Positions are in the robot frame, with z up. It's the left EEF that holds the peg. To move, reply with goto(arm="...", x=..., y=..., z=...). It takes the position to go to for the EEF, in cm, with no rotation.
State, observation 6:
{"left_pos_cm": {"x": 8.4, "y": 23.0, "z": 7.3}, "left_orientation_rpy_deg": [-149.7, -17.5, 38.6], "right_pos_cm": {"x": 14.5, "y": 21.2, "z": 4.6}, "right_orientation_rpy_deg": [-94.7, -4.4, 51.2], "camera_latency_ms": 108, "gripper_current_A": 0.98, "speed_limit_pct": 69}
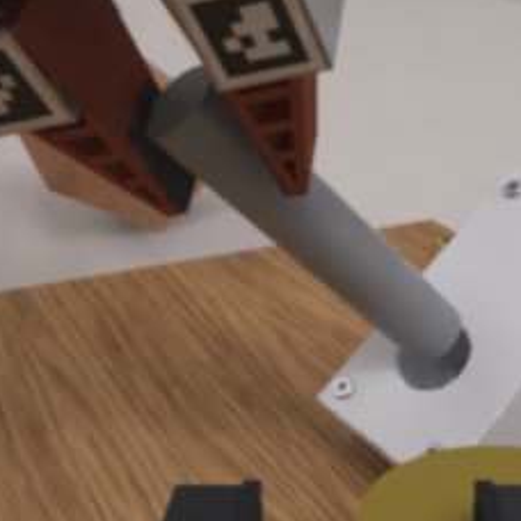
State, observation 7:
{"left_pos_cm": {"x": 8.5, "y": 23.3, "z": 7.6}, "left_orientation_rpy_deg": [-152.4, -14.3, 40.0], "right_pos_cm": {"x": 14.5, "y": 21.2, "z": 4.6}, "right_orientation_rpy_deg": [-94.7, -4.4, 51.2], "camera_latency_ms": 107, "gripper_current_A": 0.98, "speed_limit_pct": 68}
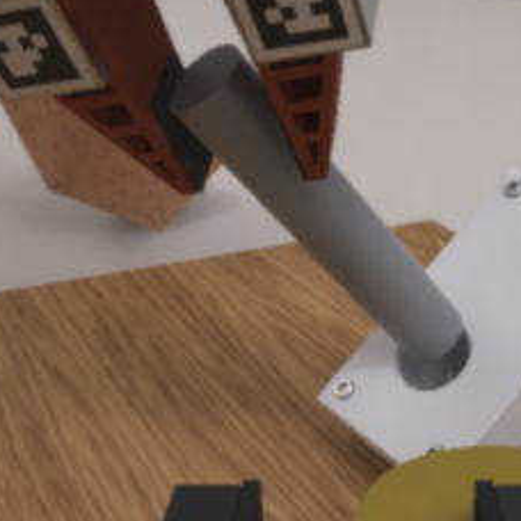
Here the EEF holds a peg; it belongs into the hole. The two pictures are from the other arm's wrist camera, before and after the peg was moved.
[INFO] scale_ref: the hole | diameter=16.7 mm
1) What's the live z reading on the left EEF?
7.6
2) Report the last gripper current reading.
0.98 A
